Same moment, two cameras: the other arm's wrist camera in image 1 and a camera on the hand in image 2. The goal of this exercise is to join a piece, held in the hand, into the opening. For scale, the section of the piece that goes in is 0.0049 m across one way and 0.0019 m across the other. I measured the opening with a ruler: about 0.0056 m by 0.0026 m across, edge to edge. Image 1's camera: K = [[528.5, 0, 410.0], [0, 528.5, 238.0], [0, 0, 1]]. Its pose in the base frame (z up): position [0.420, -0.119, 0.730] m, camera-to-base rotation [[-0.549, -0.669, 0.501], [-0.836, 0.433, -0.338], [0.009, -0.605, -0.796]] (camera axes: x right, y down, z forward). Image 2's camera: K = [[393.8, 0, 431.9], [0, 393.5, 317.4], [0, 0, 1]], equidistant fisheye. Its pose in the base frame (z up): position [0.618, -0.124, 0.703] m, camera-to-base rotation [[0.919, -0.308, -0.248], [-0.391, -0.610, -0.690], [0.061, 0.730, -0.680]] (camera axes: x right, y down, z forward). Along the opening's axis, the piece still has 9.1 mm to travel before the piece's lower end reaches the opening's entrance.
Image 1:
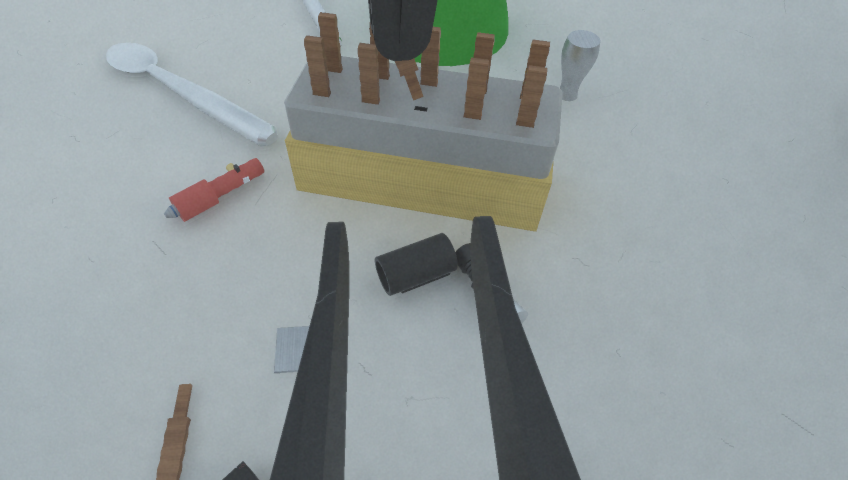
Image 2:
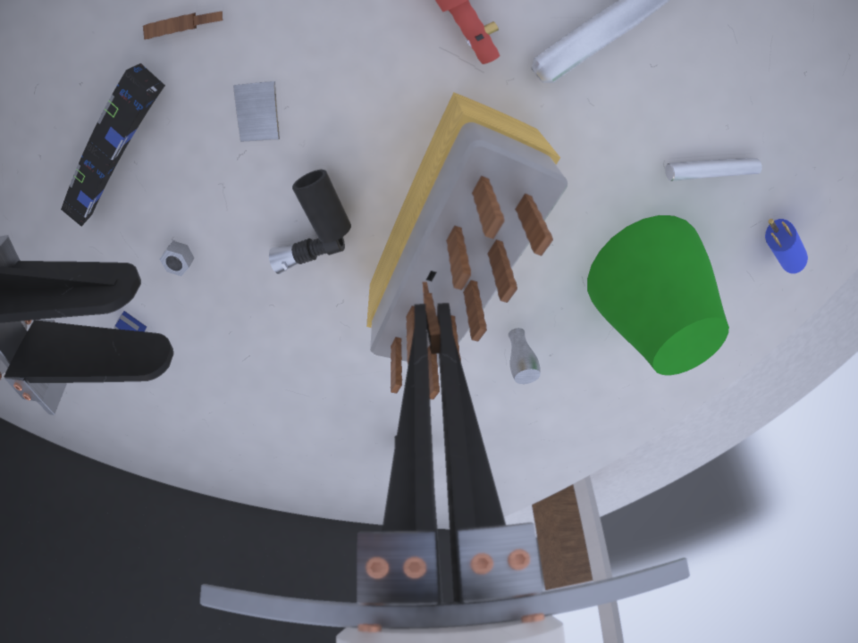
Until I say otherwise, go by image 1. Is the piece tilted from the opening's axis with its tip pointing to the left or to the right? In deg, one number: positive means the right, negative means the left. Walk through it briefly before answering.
Tip at x=418, y=97
10 mm back along its center line: x=411, y=79
If it were straight, that would be at x=418, y=78
The difference has a component of 6.8 px to the left
At about 2.32 px/mm, that's 6.8 / 2.32 = 2.9 mm
Its tail end leans asin(2.9 / 10) = 17° that way, so its tip points to the right
=> 17
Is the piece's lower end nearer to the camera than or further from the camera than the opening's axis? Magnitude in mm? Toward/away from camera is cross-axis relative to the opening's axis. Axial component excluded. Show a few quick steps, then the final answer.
Image 1: tip at x=418, y=97, opening at x=421, y=108
Image 2: tip at x=424, y=286, opening at x=431, y=276
Let g be the gap along the axis, d the offset away from image 1's camera, and s the offset to the right in image 1
s ≈ -1.5 mm
In image 1 it looks 4.8 mm out along the axis: 0.78 g + 0.63 d = 4.8
In image 2 it looks -3.1 mm across the axis (right is positive): 0.96 d - 0.27 s = -3.1
Solving: g = 9.1 mm, d = -3.7 mm
=> 3.7 mm nearer
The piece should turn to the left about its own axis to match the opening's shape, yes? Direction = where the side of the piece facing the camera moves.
Yes
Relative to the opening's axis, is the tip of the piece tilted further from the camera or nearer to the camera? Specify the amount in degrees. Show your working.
Tip at x=418, y=97
10 mm back along its center line: x=411, y=79
If it were straight, that would be at x=418, y=78
The difference has a component of 0.3 px nearer to the camera
At about 1.43 px/mm, that's 0.3 / 1.43 = 0.2 mm
Its tail end leans asin(0.2 / 10) = 1° that way, so its tip points further from the camera
=> 1° further
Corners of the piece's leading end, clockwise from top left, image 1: x=412, y=98, x=422, y=94, x=423, y=96, x=413, y=100
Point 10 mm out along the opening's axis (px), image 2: x=432, y=291
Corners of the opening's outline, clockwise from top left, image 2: x=431, y=270, x=436, y=272, x=431, y=281, x=426, y=279
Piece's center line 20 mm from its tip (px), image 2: x=429, y=309
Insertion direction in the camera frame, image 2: [-0.06, -0.73, 0.68]
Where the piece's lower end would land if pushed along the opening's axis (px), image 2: x=423, y=272
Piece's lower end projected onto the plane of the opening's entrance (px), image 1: x=417, y=113
